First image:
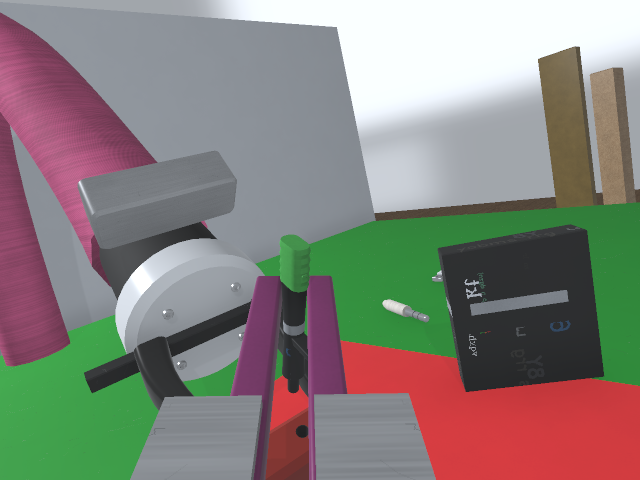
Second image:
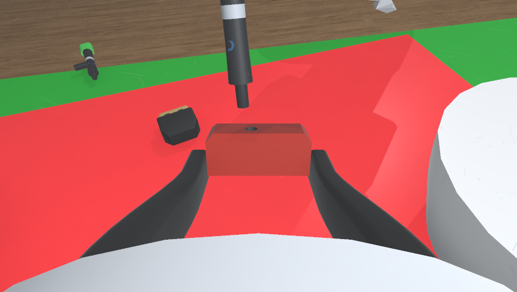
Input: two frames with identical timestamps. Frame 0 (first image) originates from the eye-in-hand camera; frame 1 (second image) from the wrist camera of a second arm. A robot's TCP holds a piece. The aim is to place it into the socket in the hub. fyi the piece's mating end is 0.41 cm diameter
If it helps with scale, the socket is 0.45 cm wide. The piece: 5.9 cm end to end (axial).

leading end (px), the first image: (293, 388)
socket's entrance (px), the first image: (302, 431)
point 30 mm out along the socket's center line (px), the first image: (302, 375)
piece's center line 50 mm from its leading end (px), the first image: (294, 268)
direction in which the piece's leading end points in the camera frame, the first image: [-0.04, 0.88, 0.47]
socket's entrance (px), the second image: (251, 128)
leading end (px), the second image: (243, 106)
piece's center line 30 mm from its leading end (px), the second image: (233, 8)
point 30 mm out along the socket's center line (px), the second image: (250, 45)
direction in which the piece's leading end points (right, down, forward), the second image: [0.08, 0.89, 0.44]
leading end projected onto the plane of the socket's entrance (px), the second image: (243, 137)
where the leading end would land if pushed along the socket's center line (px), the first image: (293, 407)
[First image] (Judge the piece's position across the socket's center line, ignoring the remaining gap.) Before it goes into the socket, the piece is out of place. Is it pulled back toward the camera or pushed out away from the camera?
Pushed out
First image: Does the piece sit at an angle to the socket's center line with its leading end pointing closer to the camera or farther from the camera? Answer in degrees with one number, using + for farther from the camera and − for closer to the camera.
-6
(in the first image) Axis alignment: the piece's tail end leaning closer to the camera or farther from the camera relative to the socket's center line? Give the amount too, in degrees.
farther, 6°
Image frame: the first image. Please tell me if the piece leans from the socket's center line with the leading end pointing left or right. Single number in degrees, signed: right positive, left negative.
-1
